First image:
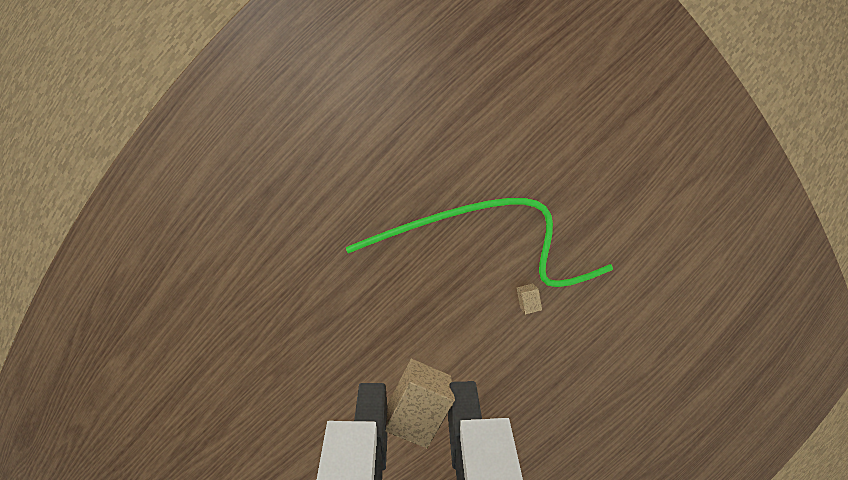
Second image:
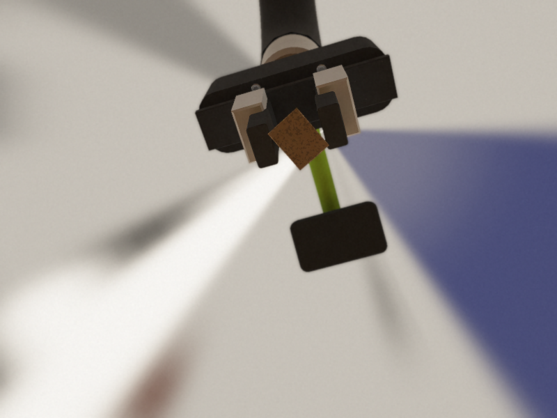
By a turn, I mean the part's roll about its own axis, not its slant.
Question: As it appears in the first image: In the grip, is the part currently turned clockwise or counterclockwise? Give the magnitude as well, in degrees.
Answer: clockwise, 26°
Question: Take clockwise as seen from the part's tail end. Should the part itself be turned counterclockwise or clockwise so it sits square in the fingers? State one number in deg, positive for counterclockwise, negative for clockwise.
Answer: +26
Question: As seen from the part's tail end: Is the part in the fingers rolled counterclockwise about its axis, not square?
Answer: no
